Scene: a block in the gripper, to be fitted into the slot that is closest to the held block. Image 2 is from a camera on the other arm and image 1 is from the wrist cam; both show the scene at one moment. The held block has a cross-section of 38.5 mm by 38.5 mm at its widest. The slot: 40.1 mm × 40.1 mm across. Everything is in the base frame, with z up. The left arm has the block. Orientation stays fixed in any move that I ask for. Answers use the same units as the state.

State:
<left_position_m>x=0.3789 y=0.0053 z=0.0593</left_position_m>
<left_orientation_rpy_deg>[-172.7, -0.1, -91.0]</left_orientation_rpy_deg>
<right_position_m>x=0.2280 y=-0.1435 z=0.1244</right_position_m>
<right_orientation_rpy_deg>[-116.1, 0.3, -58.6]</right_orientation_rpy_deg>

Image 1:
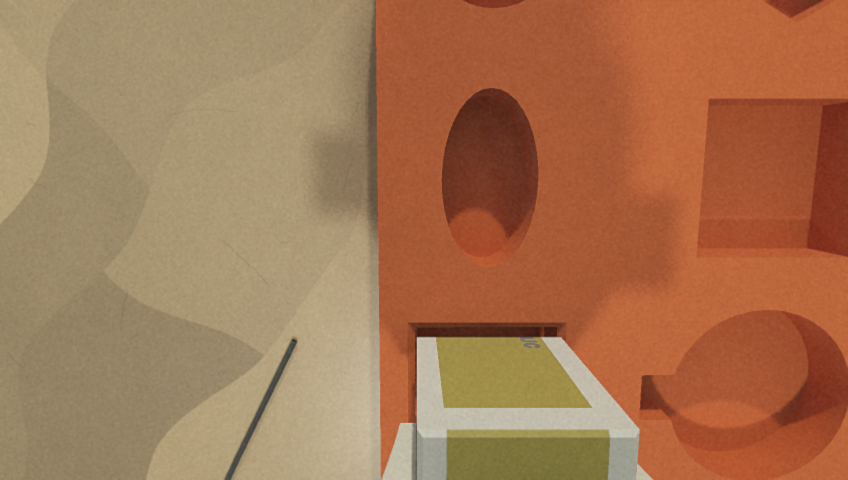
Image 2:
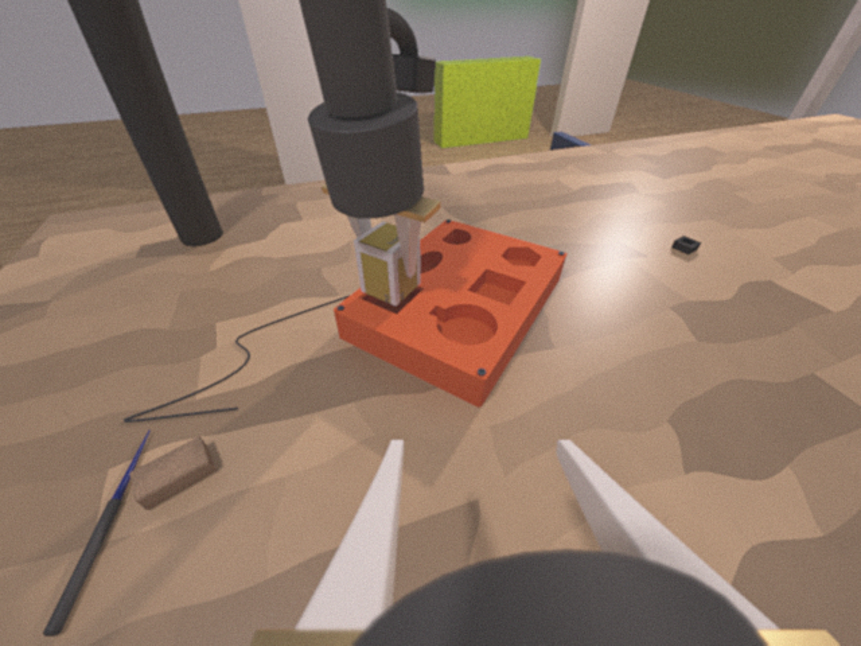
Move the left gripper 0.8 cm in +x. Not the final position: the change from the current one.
x=0.0080 y=0.0000 z=0.0000
